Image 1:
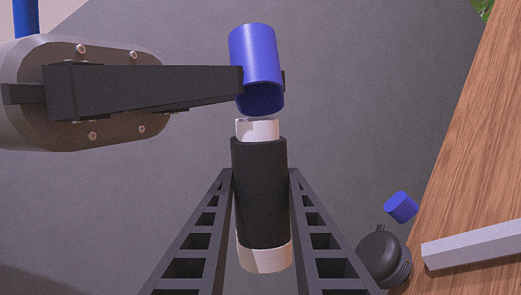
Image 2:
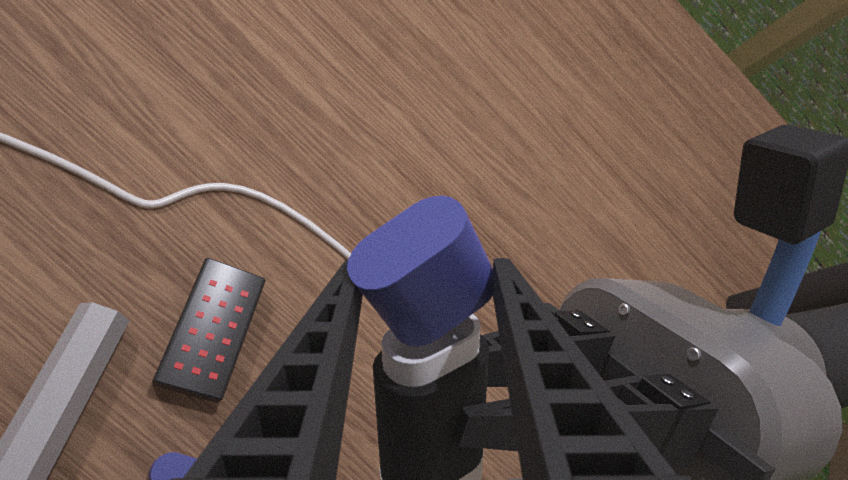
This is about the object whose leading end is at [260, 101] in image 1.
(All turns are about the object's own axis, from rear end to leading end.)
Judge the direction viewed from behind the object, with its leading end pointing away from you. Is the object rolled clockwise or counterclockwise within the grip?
Counterclockwise
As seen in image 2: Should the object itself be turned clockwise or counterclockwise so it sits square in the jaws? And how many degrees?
28 degrees clockwise
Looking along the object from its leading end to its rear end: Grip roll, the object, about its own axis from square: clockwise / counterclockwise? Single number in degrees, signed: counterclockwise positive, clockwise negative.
-28
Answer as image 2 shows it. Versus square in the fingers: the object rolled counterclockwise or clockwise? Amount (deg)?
28 degrees counterclockwise
